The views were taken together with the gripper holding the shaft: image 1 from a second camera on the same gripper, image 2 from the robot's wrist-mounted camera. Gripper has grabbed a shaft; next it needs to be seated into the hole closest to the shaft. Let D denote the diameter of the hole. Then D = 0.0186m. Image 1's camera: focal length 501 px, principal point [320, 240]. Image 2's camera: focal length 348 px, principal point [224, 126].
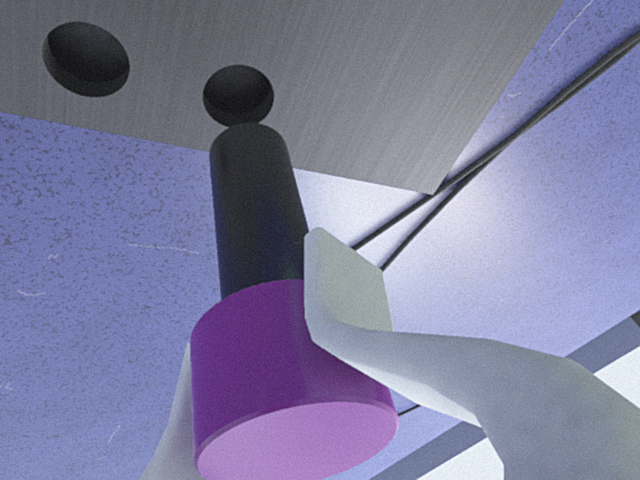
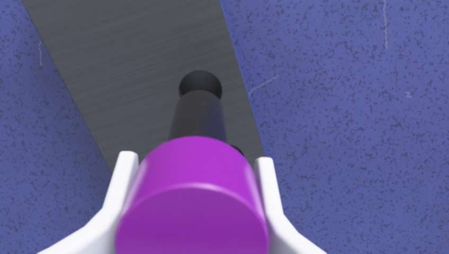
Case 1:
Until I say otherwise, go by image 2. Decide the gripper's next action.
It's lined up and straight, so slide it straight in.
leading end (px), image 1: [249, 156]
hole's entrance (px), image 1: [238, 98]
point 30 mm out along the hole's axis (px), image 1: [251, 169]
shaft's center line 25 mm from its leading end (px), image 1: [262, 234]
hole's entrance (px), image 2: [200, 91]
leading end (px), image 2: [199, 113]
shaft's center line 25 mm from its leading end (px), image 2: [197, 145]
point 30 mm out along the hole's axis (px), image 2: [199, 118]
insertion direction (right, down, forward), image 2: [-0.05, -0.41, 0.91]
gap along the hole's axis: 25.3 mm
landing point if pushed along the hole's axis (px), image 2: [200, 91]
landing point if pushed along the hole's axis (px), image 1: [238, 98]
